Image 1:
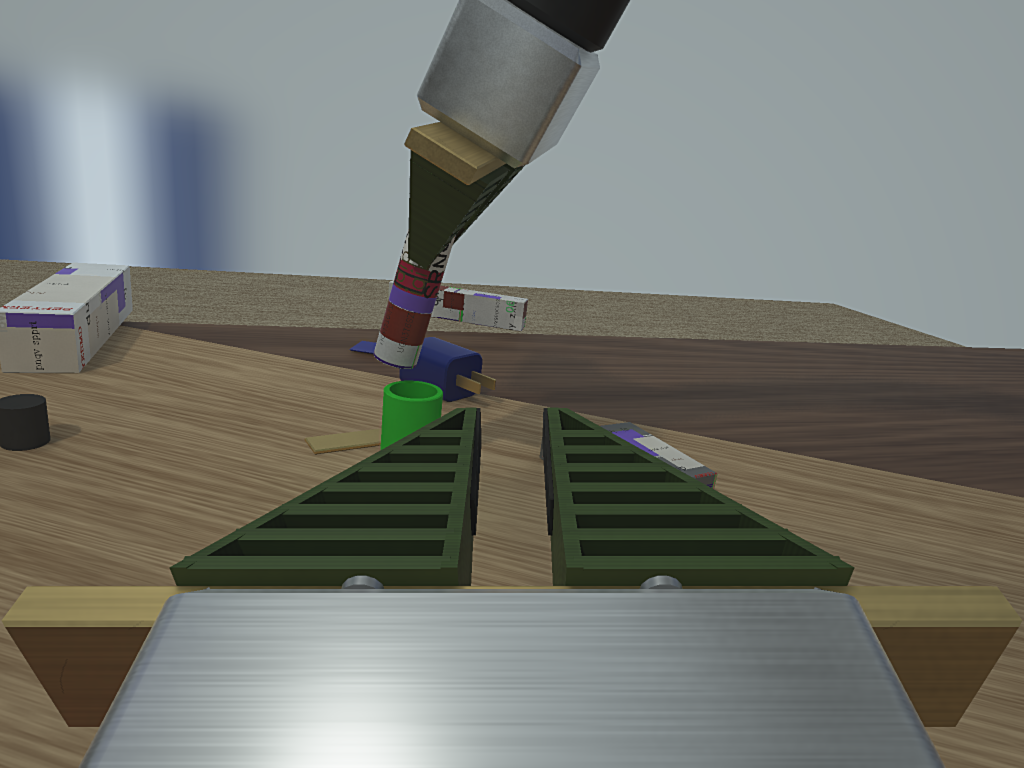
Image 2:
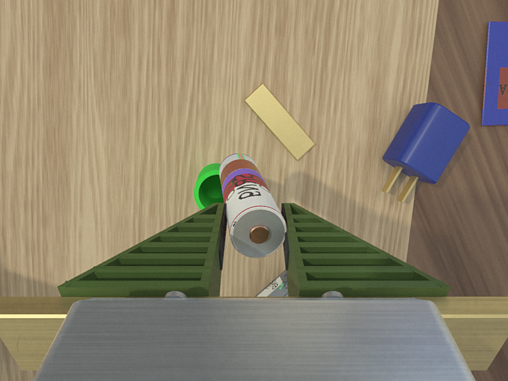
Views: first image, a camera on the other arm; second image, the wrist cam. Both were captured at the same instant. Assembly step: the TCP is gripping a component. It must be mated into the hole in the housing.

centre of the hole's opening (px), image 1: (413, 390)
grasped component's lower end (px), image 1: (394, 360)
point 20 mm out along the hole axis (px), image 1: (416, 342)
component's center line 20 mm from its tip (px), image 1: (407, 316)
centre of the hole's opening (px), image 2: (217, 193)
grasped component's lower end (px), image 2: (237, 171)
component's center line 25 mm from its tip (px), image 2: (244, 189)
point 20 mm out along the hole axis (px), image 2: (218, 200)
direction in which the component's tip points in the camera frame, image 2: [-0.14, -0.35, 0.92]
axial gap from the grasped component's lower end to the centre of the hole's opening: 8.0 mm
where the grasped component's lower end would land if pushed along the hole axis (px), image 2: (236, 169)
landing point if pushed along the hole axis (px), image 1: (393, 378)
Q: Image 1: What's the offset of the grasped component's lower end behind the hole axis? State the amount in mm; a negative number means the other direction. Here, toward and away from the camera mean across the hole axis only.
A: 13.1
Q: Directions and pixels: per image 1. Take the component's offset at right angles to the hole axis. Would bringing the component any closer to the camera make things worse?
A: No
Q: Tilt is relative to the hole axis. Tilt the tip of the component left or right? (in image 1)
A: Right
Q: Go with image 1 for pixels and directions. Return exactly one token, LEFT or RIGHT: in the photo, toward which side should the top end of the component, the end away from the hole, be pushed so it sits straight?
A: LEFT
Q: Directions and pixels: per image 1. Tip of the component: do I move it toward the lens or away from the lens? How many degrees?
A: Toward the lens, 2°
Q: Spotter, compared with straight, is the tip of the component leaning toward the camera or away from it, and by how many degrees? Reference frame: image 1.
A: Away from the camera, 2°
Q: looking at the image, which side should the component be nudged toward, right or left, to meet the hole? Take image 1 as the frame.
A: right
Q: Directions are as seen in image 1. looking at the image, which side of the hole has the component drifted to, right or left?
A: left
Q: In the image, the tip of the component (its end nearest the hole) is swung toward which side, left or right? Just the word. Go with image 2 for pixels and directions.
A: left
